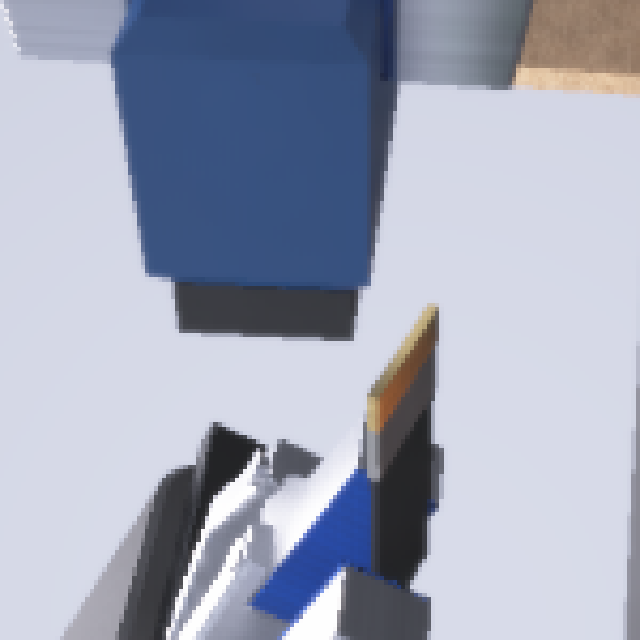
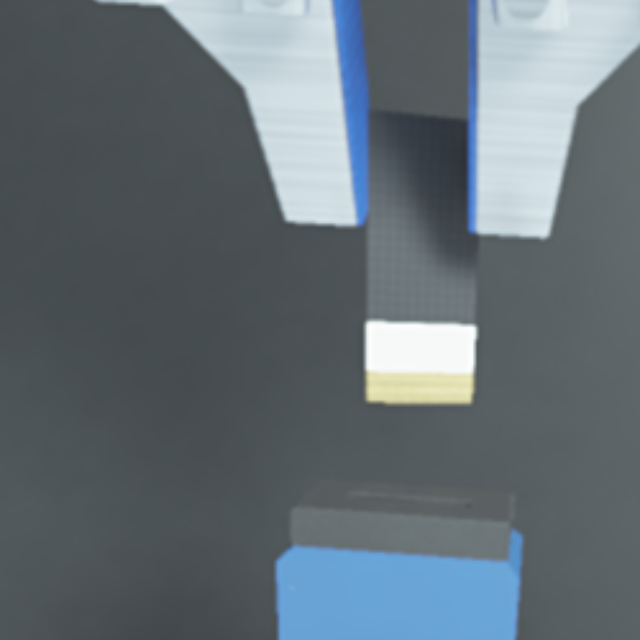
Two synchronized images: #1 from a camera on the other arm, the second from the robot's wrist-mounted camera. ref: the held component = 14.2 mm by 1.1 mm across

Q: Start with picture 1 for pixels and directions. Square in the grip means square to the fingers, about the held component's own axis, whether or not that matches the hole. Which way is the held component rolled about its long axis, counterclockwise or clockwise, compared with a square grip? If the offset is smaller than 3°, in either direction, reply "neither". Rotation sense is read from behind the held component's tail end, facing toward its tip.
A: Counterclockwise
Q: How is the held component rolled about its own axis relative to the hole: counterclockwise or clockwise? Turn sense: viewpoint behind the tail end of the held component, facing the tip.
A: Counterclockwise
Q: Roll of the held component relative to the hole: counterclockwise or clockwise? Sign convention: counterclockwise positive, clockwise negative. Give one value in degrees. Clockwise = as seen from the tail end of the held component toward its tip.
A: 19
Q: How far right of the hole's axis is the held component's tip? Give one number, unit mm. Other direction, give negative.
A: 10.0
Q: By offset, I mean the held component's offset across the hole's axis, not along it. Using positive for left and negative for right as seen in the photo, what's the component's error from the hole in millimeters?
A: -10.0 mm
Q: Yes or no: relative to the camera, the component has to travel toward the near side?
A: No
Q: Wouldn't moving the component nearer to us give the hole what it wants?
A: No
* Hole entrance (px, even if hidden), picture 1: [287, 239]
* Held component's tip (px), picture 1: [404, 349]
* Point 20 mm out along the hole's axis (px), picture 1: [299, 417]
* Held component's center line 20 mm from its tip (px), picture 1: [402, 505]
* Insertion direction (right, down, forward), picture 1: [0.00, -0.63, -0.78]
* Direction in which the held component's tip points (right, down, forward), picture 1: [0.00, -0.63, -0.78]
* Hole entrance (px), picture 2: [408, 499]
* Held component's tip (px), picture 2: [419, 401]
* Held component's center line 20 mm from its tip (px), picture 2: [423, 241]
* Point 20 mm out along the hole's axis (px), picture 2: [412, 338]
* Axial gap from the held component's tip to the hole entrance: 10.8 mm
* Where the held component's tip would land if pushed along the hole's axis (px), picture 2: [417, 478]
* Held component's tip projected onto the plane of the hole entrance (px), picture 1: [405, 247]
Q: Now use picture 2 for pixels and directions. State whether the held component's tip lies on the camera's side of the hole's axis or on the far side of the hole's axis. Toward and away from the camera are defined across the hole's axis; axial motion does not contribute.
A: Far side
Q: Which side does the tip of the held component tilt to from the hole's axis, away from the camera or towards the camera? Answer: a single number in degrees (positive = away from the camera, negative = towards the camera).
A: 0
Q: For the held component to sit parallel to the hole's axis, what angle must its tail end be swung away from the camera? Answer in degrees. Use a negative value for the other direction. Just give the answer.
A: 0
